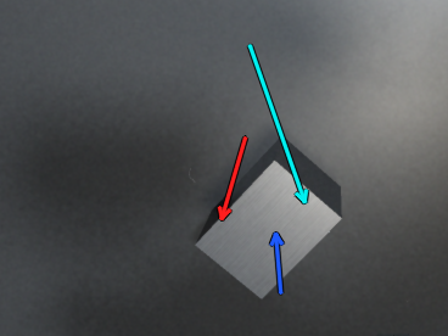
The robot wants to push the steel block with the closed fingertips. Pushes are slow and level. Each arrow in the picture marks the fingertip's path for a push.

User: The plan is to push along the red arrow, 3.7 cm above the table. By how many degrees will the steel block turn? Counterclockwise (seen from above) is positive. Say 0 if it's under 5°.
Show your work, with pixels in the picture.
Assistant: The push goes from [245, 138] to [221, 218].
In the picture, it goes mostly down.
The center of mass is at [272, 214]. Projected to the push's height, it's at [268, 227].
The push's line passes left of the center of mass.
Pushing down, left of the center of mass, turns it counterclockwise.
Answer: 12
